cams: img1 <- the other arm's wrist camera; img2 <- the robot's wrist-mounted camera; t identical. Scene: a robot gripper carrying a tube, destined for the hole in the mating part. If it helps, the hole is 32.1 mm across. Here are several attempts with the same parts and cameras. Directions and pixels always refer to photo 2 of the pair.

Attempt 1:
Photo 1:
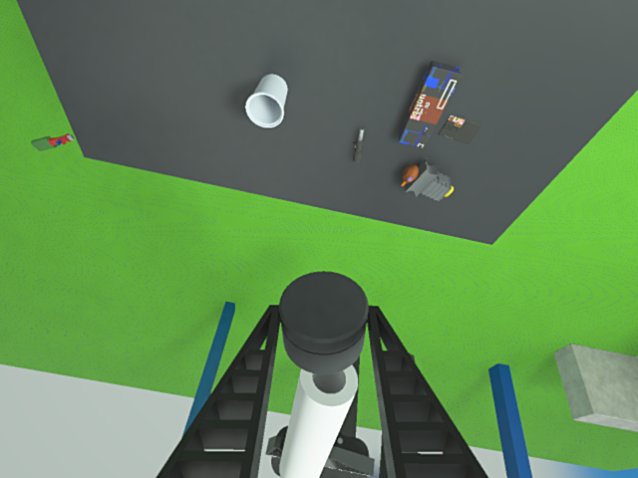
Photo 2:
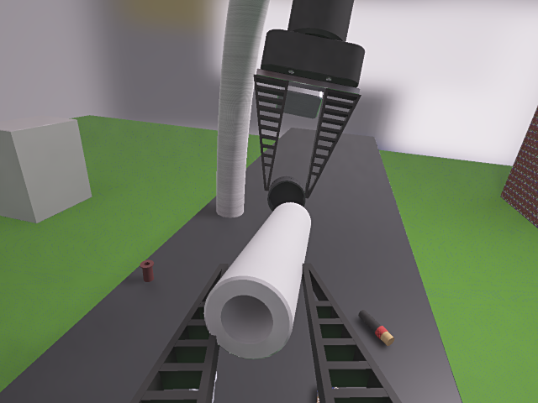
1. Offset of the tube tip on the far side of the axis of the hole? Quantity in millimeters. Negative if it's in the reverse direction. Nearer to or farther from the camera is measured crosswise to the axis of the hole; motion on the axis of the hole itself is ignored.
+6.2
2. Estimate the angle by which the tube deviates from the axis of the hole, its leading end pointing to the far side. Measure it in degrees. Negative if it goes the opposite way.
+5.2
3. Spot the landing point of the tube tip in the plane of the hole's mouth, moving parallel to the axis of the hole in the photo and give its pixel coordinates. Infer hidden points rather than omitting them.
(288, 205)
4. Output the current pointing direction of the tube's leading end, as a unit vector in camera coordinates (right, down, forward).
[0.18, -0.18, 0.97]

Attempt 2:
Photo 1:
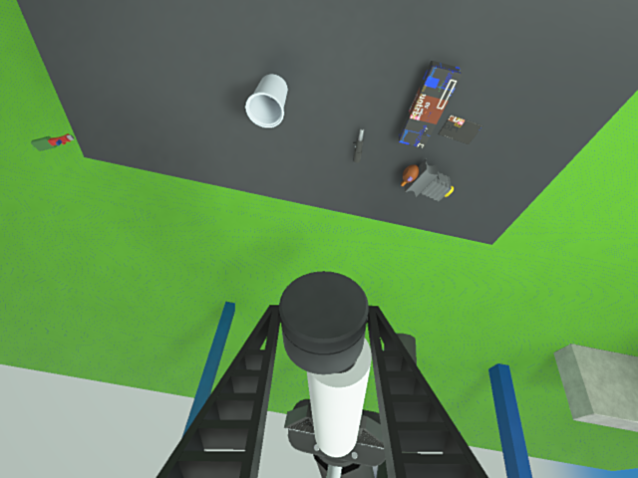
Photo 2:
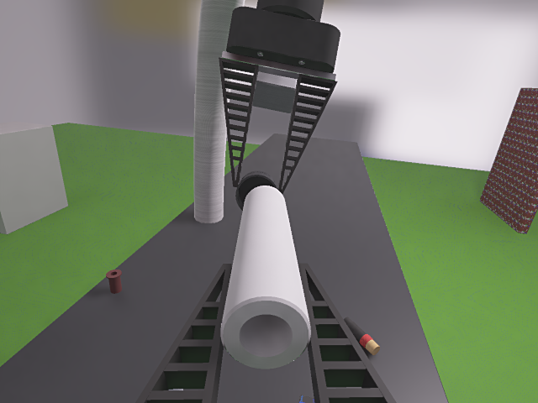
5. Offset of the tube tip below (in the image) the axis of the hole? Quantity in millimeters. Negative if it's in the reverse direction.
+3.4
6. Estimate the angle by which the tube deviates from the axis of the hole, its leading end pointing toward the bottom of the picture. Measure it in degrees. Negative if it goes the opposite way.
-5.4
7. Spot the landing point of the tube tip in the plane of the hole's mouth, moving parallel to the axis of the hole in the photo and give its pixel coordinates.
(264, 199)
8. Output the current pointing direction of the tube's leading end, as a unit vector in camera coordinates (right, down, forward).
[-0.02, -0.33, 0.94]

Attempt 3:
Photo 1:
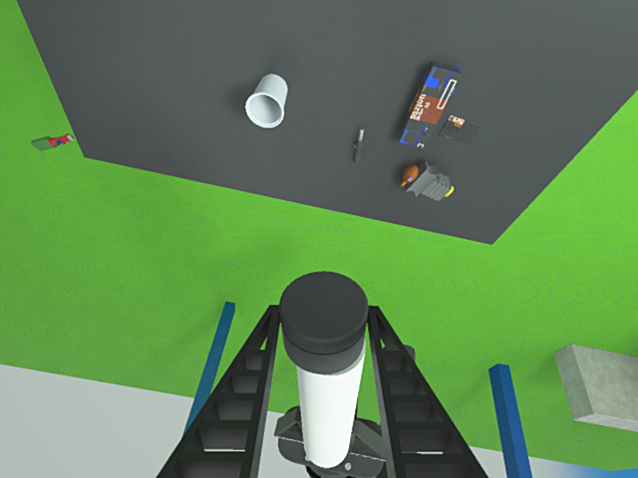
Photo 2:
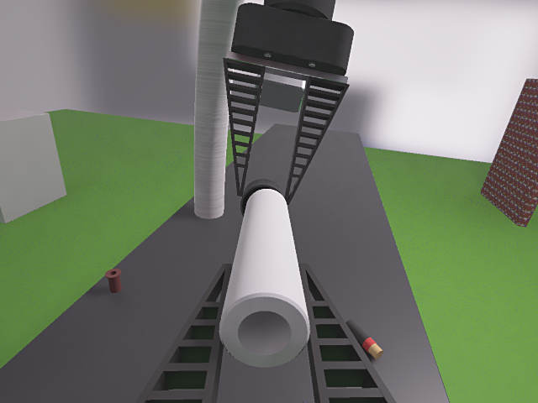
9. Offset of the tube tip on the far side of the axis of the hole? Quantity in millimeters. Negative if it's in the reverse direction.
+0.4
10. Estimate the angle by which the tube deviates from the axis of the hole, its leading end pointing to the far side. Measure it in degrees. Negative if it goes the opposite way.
-1.6
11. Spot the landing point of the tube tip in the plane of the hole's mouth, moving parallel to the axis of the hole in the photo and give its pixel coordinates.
(266, 207)
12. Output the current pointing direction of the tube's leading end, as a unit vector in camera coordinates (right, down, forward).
[-0.01, -0.30, 0.95]

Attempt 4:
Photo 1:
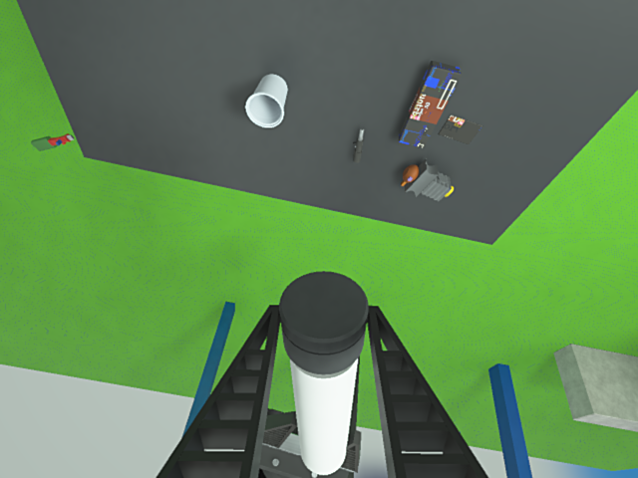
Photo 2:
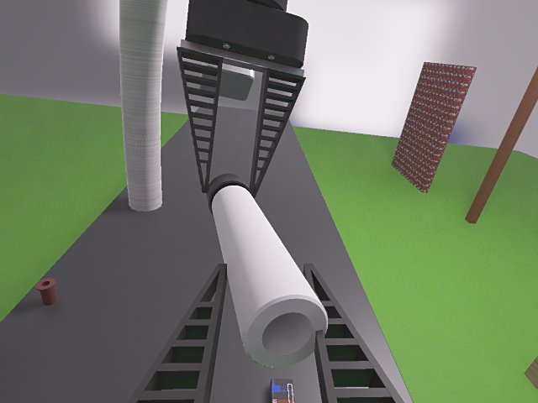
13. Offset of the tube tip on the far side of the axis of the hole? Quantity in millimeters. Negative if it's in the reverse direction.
0.0
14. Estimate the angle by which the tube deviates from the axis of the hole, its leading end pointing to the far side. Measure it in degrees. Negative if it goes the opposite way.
-0.1
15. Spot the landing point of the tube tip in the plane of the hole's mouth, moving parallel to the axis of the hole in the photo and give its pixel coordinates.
(231, 202)
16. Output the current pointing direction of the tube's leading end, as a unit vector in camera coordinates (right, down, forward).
[-0.25, -0.33, 0.91]

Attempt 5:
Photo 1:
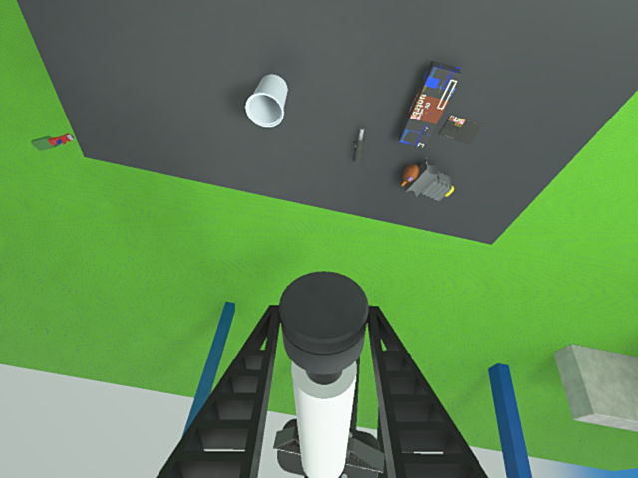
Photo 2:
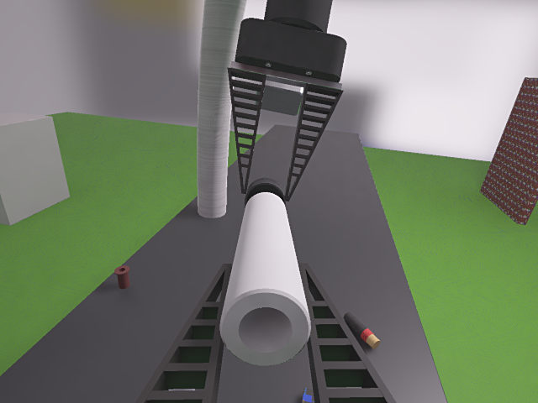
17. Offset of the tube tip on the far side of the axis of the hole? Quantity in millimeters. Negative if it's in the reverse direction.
-0.1
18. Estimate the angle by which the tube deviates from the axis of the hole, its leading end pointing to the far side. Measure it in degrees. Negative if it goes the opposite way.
0.0
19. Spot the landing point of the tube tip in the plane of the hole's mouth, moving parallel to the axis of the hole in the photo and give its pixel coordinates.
(265, 202)
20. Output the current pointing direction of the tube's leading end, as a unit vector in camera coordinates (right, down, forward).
[-0.01, -0.27, 0.96]

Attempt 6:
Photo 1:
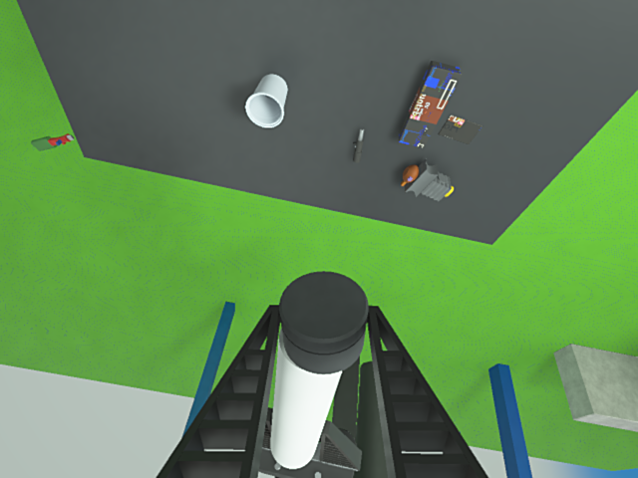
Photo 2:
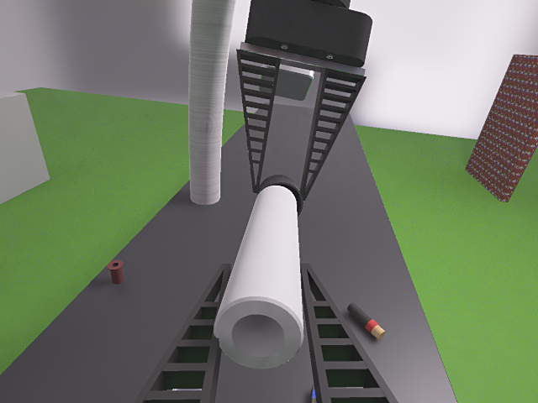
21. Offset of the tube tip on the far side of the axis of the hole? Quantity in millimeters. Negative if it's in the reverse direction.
-1.0
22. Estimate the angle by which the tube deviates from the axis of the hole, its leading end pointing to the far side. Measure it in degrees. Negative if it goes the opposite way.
+2.4
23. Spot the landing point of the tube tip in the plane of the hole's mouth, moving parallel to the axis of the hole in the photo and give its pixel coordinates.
(275, 204)
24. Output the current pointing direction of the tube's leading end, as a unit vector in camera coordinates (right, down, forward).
[0.06, -0.33, 0.94]
